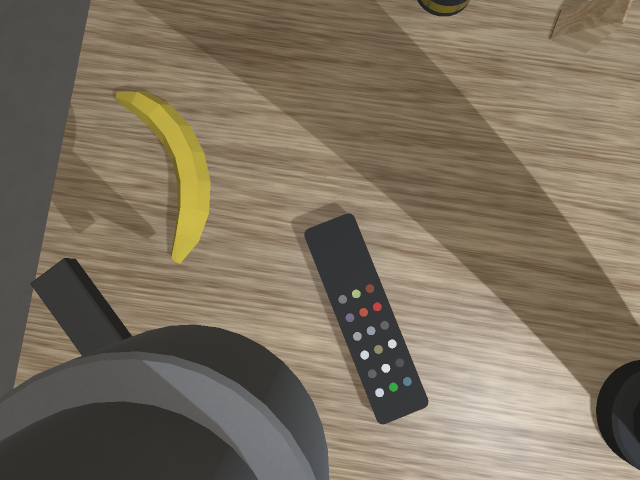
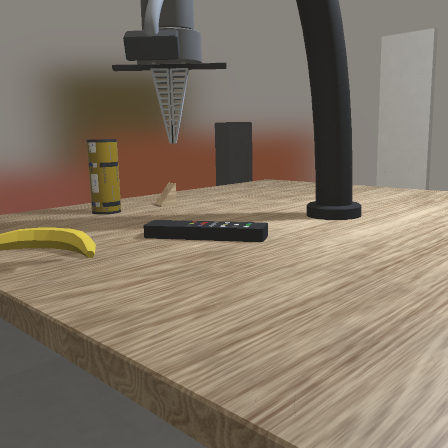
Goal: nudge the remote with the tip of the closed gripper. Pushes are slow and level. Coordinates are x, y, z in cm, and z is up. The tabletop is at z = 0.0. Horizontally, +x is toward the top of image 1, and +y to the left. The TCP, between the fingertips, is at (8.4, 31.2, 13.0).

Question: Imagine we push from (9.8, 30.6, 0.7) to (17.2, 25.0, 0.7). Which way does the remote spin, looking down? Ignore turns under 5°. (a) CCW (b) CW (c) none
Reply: b
